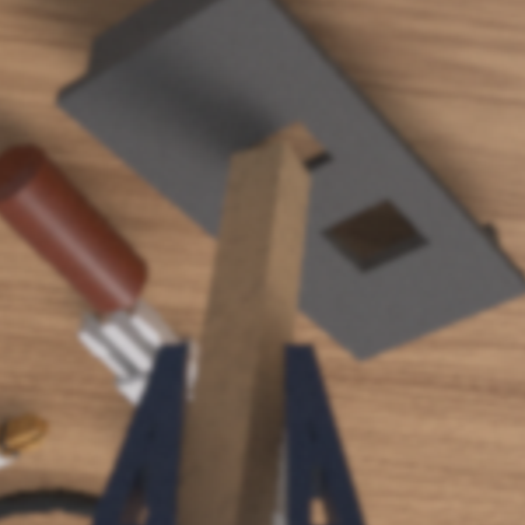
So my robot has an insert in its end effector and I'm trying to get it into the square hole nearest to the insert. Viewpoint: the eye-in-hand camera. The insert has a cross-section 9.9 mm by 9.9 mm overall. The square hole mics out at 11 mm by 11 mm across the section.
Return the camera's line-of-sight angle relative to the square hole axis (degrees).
44
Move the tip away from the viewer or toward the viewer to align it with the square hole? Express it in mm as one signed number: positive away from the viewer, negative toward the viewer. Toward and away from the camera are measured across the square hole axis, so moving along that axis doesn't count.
0.2
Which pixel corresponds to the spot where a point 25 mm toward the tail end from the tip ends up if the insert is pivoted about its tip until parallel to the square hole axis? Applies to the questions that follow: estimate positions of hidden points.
(271, 280)
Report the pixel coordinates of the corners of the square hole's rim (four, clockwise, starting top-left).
(246, 149), (298, 121), (335, 159), (283, 185)
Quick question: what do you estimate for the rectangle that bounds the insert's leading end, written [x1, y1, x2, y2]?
[232, 139, 310, 187]
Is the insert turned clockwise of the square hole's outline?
Yes.
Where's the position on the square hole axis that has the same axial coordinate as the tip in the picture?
(291, 164)
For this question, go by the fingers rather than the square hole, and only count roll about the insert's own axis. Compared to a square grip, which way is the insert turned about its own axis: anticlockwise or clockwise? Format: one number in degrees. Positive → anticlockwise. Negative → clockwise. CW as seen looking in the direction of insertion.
27
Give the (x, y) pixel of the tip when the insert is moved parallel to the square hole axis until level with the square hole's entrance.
(271, 153)
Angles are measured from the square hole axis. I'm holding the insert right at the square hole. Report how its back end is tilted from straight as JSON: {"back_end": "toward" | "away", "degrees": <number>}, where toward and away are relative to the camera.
{"back_end": "away", "degrees": 6}
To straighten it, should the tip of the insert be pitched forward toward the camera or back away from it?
The tip should be pitched back away from the camera.
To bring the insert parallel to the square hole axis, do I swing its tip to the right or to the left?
Left
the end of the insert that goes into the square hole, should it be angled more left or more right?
left
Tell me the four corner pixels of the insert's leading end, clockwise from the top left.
(232, 152), (284, 139), (310, 175), (259, 187)
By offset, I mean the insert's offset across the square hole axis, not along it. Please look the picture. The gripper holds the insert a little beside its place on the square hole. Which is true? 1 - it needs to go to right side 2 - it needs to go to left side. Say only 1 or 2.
1
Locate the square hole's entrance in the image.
(290, 154)
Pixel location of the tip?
(271, 164)
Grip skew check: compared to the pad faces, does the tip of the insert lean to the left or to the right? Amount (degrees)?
6° right
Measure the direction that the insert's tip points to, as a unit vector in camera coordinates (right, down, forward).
[0.10, -0.75, 0.66]
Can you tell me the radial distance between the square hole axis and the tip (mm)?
3.3
